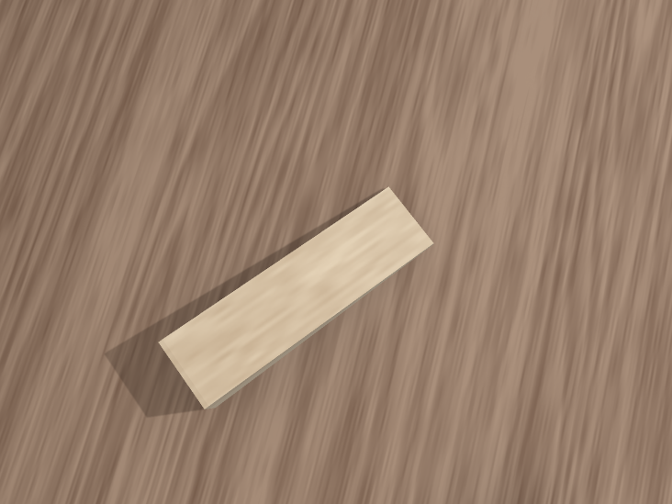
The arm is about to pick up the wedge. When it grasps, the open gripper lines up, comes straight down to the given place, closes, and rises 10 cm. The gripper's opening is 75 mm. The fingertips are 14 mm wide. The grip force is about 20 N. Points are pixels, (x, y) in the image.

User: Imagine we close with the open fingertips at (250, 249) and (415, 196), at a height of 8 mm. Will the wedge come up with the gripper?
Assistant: No.
